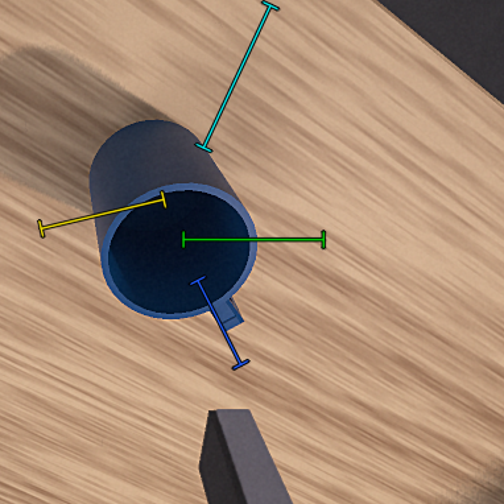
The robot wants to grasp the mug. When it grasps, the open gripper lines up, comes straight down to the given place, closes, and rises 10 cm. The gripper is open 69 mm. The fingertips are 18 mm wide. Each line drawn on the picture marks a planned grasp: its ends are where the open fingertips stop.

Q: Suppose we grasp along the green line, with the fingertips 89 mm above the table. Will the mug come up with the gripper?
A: Yes.
